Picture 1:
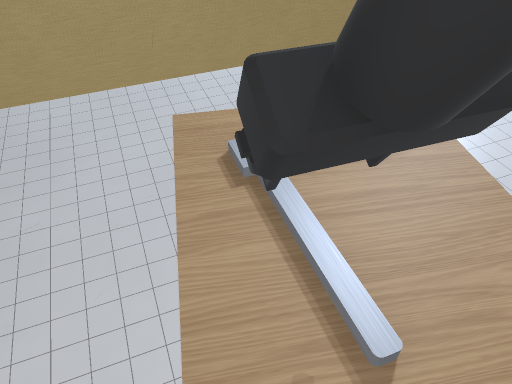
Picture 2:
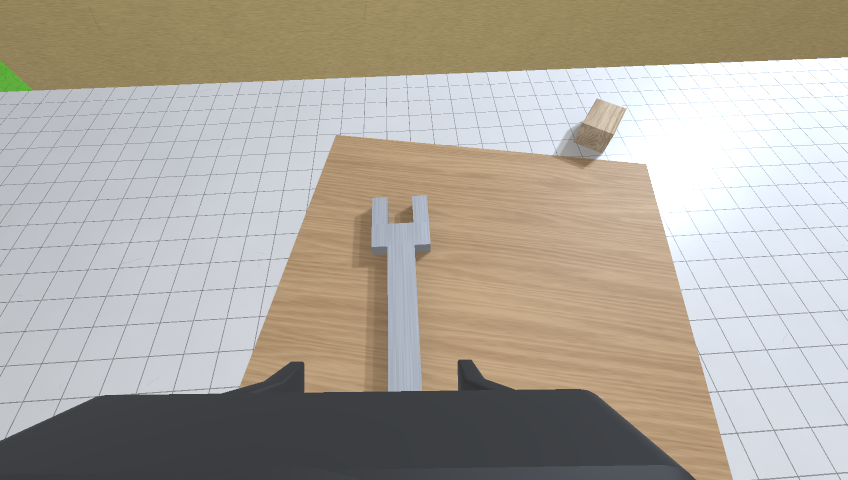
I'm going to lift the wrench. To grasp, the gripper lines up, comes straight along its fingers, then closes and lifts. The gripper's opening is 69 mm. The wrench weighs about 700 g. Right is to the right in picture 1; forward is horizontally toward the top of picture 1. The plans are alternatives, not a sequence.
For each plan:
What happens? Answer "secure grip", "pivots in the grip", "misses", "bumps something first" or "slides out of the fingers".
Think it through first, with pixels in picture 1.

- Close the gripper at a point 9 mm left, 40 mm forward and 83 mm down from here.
Open fingertips: (260, 221) and (330, 203)
Their height above the table: 10 mm
Way in: clear.
The fingers overlap it by 8 mm from their tips.
Width at the pads: 22 mm
Once gripped, the pads press on it head-on.
Weight: about 700 g
Center of mass: (294, 211)
The pads can hold that.
Answer: secure grip

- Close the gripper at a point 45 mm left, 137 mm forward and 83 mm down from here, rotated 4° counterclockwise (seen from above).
Open fingertips: (225, 156) and (284, 141)
Their height above the table: 10 mm
Way in: clear.
The fingers overlap it by 7 mm from their tips.
Width at the pads: 49 mm
Once gripped, the pads press on it head-on.
Weight: about 700 g
Center of mass: (294, 211)
That's more twist than the pads can resist.
Answer: pivots in the grip

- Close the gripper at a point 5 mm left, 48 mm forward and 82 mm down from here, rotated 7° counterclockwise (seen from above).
Open fingertips: (266, 216) and (331, 194)
Their height above the table: 11 mm
Way in: clear.
The fingers overlap it by 6 mm from their tips.
Width at the pads: 22 mm
Once gripped, the pads press on it about 5° from head-on.
Weight: about 700 g
Center of mass: (294, 211)
The pads can hold that.
Answer: secure grip
